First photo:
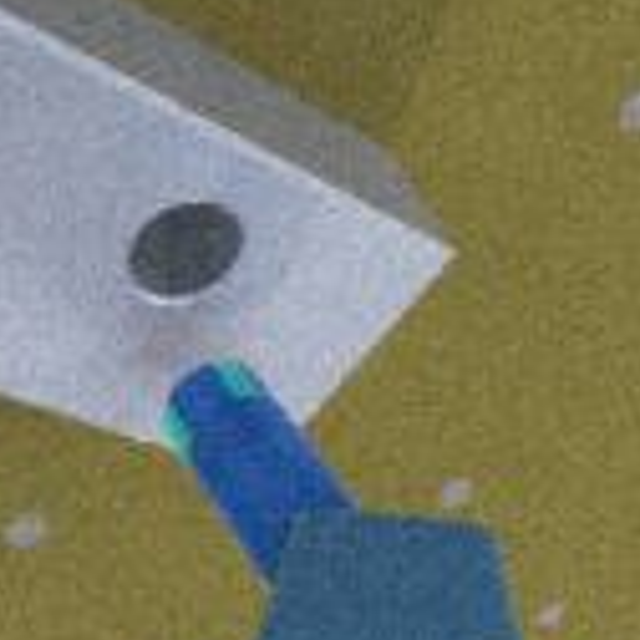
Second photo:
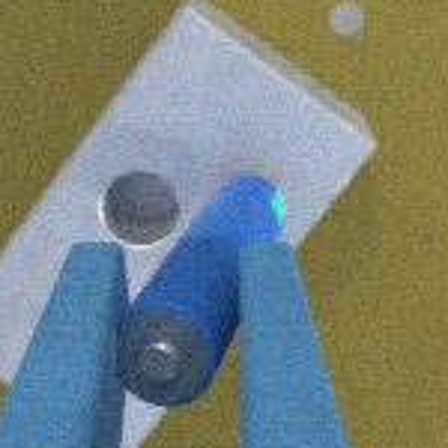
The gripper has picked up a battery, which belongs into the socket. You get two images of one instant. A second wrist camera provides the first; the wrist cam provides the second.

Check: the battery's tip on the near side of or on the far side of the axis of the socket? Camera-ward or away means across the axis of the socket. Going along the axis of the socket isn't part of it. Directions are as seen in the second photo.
near side

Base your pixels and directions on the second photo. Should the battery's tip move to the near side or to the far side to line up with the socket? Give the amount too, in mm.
4 mm to the far side

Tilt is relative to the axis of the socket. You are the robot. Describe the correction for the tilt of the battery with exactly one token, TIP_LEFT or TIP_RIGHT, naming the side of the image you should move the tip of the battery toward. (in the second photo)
TIP_LEFT

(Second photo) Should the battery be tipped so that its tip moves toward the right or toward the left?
Its tip should move toward the left.

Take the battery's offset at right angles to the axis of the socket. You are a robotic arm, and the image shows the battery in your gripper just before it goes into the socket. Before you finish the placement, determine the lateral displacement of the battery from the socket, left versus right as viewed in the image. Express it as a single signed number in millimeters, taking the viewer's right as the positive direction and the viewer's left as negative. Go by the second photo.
+15 mm

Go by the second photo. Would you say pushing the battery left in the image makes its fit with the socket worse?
No

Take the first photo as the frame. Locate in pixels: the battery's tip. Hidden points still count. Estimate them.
[213, 406]

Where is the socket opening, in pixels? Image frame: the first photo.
[187, 254]

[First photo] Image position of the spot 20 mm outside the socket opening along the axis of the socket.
[268, 403]

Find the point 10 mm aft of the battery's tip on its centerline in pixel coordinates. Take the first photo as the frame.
[253, 462]

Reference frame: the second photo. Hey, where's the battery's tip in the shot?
[249, 210]

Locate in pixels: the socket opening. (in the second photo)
[140, 209]

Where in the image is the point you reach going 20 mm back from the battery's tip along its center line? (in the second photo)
[217, 263]

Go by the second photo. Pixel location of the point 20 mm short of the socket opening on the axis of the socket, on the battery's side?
[124, 264]

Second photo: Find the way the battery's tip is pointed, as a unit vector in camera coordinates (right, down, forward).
[0.20, -0.16, 0.97]

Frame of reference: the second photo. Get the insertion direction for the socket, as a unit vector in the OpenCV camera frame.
[0.00, -0.18, 0.98]

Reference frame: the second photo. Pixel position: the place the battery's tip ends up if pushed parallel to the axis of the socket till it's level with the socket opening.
[249, 199]

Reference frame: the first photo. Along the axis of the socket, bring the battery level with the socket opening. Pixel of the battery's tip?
[197, 374]

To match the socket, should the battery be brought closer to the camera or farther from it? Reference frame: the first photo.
Closer

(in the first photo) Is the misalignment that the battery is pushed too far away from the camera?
Yes
